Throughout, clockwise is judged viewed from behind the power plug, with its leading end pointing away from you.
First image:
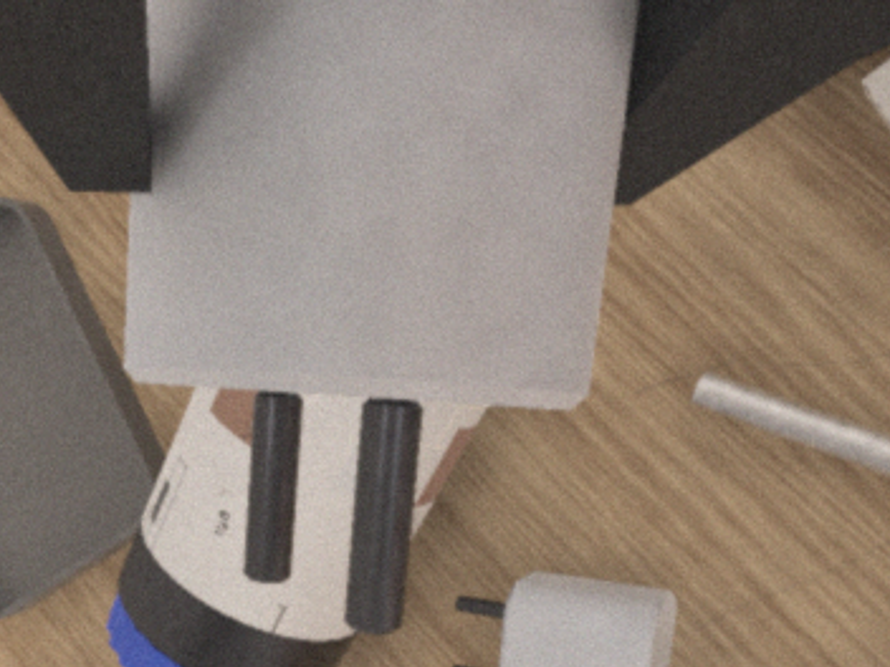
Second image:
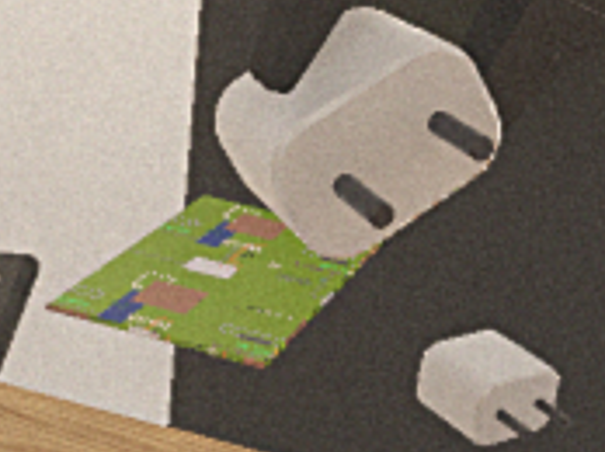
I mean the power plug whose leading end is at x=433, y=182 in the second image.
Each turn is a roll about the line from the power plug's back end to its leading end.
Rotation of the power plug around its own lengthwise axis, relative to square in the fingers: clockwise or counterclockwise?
Counterclockwise
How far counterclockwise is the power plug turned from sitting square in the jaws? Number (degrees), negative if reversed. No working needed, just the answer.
19
